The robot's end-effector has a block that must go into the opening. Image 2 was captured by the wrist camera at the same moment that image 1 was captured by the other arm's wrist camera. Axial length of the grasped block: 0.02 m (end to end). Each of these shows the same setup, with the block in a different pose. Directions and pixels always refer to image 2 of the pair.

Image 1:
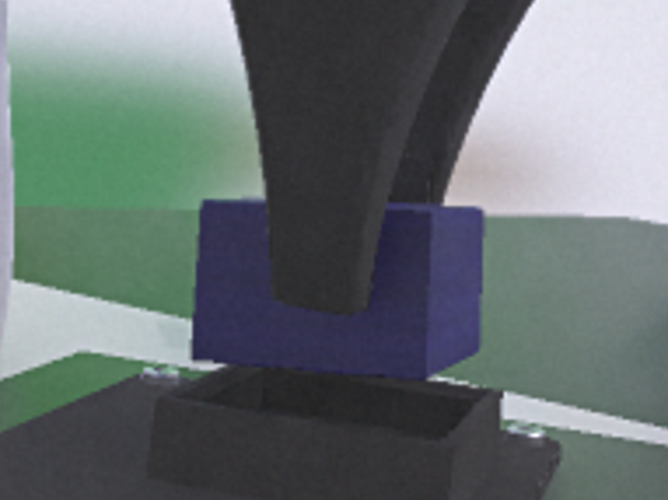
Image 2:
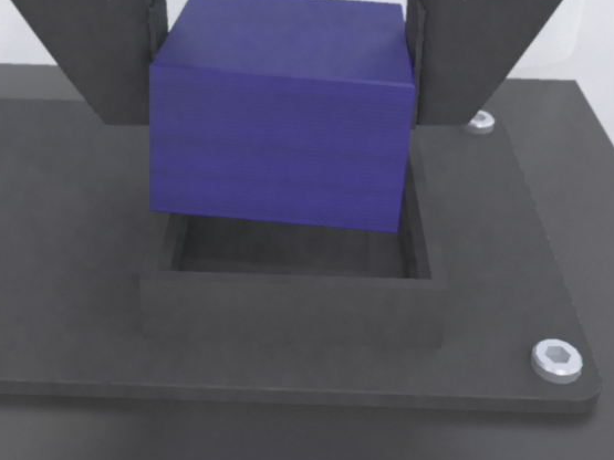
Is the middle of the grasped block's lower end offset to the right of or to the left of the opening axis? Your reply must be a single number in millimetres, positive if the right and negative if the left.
-2
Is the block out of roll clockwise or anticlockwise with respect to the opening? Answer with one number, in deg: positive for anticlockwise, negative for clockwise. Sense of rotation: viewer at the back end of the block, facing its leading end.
-3
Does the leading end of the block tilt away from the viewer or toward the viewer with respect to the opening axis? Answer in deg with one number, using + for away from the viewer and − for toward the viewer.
-4
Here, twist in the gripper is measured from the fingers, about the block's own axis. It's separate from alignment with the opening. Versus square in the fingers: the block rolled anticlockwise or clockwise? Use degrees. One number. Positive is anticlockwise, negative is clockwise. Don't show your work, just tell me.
-4
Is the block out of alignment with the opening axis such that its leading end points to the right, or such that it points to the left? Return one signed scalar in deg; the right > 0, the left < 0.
-2
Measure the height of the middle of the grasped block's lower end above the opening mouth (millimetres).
5 mm

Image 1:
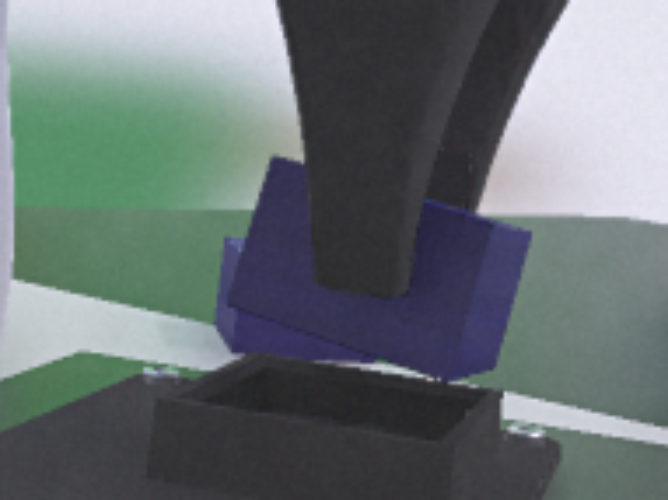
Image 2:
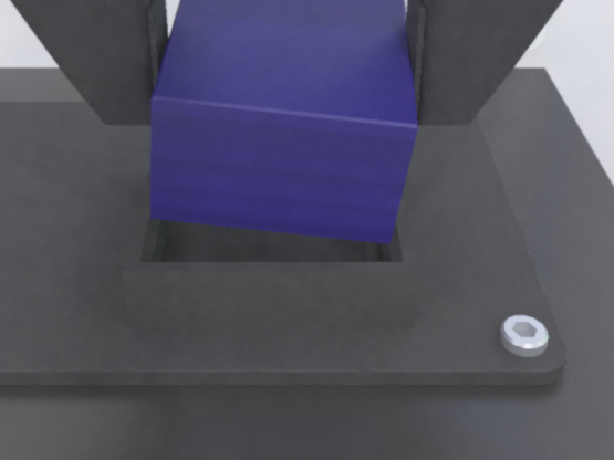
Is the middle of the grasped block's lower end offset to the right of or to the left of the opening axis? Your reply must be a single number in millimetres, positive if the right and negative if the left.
+1
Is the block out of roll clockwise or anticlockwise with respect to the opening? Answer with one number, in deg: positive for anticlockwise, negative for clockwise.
-3
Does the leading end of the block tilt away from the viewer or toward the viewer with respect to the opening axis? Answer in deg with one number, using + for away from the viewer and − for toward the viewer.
+10
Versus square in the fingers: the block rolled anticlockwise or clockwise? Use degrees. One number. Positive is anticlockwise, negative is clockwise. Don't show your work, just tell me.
-3
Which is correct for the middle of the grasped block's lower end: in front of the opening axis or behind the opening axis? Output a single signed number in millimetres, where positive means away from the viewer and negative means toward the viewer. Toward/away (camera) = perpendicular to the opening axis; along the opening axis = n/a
-2
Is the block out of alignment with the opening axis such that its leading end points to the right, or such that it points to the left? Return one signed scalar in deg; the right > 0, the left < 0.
-5
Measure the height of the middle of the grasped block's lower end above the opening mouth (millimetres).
8 mm

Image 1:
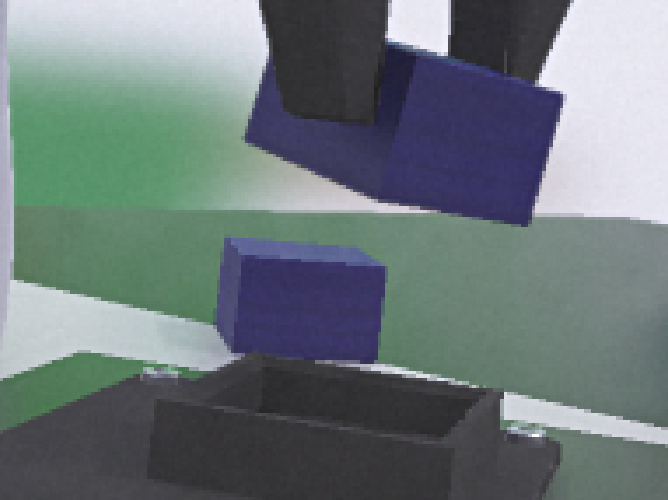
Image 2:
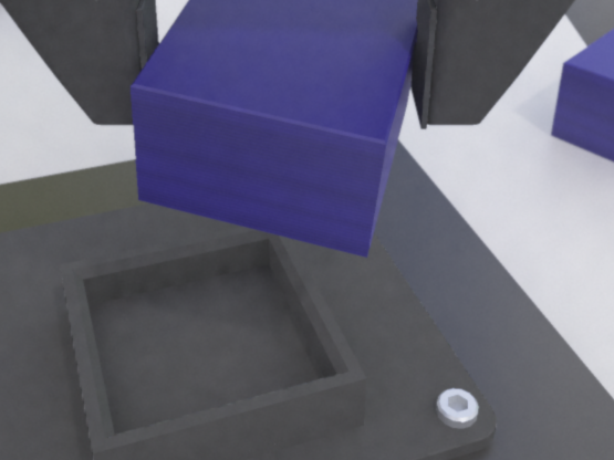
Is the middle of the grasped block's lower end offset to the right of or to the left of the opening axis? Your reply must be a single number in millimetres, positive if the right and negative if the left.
+13
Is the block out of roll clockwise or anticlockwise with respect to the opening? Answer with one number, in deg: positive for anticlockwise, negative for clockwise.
-34
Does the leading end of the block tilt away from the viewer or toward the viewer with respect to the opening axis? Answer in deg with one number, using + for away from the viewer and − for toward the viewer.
+10
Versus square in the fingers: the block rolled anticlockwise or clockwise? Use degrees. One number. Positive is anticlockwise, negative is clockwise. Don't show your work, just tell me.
-16
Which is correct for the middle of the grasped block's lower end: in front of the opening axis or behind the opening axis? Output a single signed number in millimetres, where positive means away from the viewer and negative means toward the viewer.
+4
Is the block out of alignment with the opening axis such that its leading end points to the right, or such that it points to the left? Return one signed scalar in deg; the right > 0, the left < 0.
-2
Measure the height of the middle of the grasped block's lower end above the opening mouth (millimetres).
28 mm

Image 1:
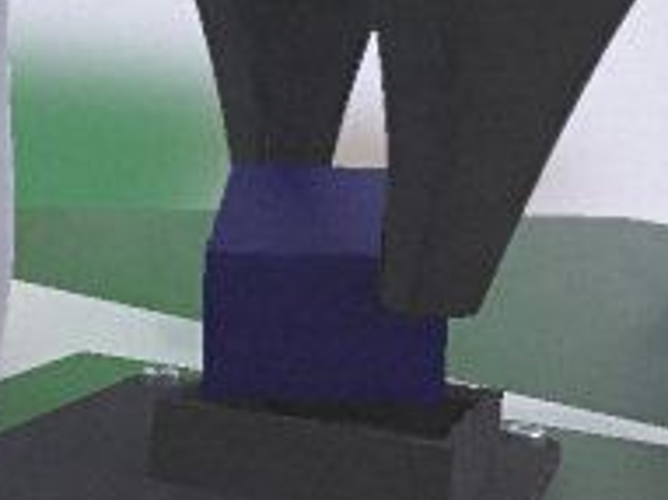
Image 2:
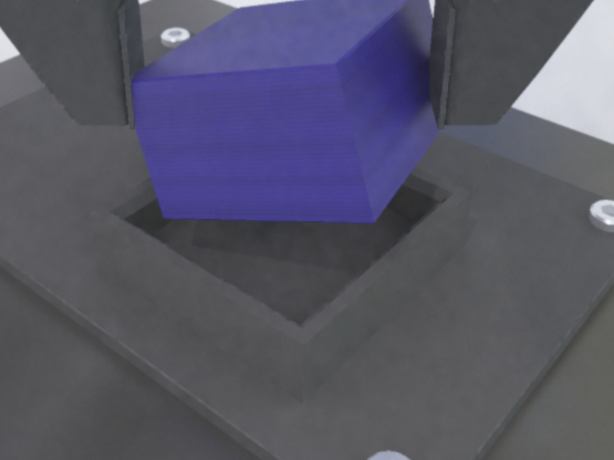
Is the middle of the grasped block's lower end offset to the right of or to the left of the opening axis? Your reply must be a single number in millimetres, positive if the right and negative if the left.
+4
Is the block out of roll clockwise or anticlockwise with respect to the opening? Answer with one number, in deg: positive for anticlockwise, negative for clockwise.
+14
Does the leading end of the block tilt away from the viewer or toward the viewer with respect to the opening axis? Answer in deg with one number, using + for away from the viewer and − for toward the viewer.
-11
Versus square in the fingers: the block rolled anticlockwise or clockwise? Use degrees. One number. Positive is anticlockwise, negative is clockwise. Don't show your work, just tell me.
-27
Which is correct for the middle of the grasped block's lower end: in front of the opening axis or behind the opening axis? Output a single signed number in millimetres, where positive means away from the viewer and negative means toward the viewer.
+1
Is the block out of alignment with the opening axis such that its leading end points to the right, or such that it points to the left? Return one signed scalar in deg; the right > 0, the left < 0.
+14
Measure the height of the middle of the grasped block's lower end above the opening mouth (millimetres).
6 mm

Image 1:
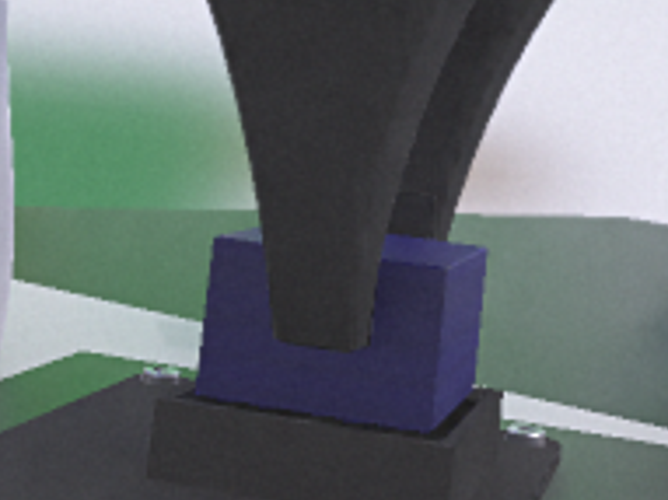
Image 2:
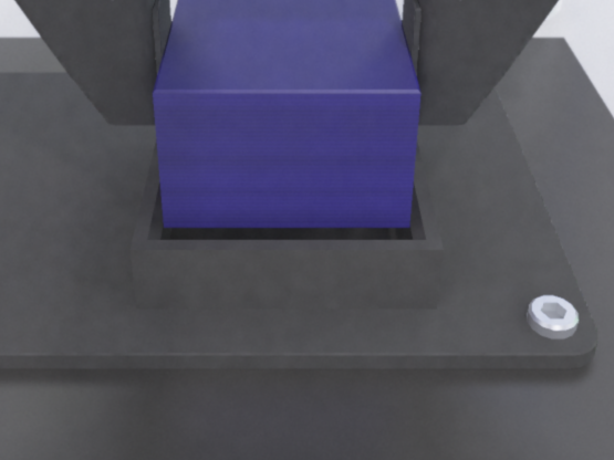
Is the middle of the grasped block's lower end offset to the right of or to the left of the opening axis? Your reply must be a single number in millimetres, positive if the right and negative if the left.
0
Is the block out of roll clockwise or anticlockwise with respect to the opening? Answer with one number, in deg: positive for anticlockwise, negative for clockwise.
0
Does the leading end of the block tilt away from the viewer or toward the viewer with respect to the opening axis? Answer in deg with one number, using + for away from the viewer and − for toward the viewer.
0
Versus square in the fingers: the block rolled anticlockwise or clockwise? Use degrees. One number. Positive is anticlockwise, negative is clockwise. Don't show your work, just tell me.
0
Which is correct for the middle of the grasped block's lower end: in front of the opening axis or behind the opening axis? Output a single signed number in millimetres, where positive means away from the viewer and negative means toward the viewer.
0
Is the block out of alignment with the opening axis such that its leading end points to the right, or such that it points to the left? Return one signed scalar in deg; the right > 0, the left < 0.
0
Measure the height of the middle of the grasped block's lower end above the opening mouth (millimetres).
0 mm
